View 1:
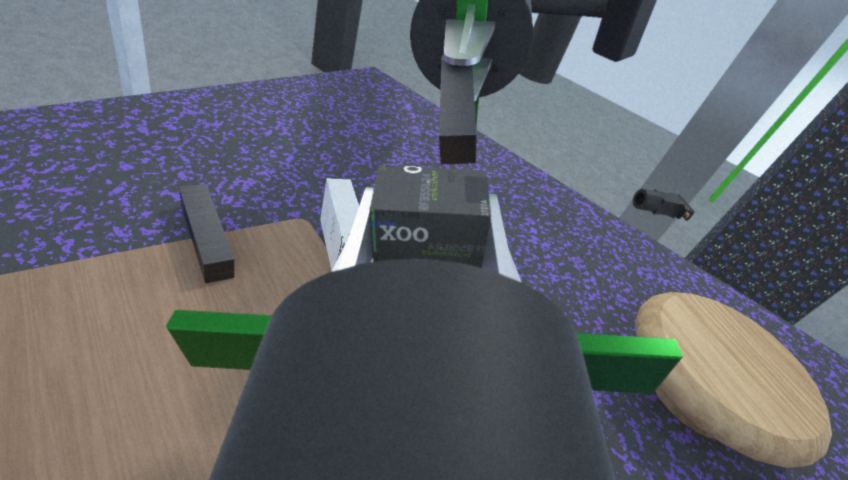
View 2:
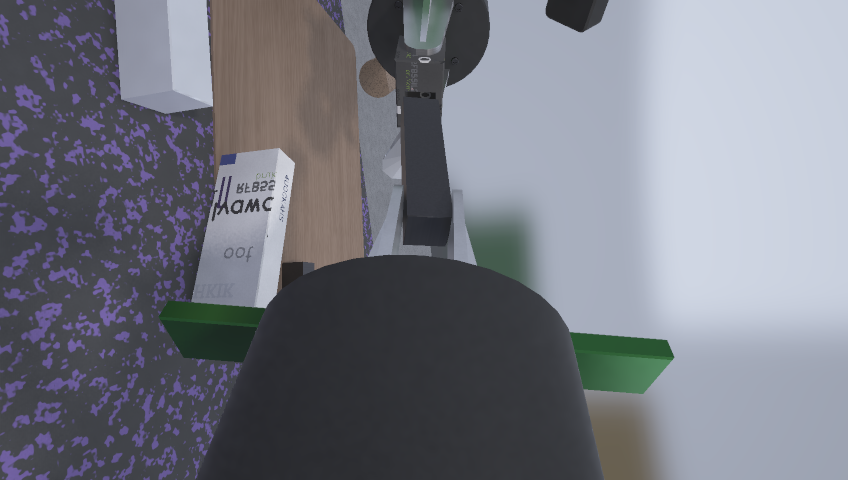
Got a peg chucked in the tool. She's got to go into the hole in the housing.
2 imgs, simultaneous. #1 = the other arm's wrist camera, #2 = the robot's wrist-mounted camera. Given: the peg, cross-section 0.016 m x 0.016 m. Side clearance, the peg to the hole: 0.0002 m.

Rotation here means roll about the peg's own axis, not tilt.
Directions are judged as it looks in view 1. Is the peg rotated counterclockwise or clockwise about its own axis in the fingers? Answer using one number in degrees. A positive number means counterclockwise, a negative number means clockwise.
4

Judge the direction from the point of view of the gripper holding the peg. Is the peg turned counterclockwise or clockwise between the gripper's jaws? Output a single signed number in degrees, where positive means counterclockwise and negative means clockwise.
-4
